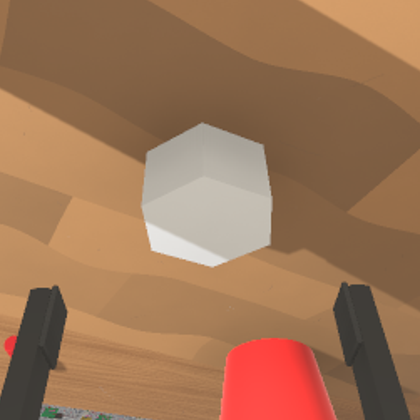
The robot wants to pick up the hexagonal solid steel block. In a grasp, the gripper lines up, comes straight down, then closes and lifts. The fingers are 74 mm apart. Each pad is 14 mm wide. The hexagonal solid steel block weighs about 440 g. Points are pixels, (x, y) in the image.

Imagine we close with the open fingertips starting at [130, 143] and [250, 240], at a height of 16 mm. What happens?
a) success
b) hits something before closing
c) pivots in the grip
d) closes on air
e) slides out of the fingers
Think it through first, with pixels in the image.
Way in: clear.
The fingers overlap it by 13 mm from their tips.
Width at the pads: 48 mm
Once gripped, the pads press on it head-on.
Weight: about 440 g
Center of mass: [207, 197], 2 mm horizontally from the middle of where it's gripped
The pads can hold that.
Answer: a
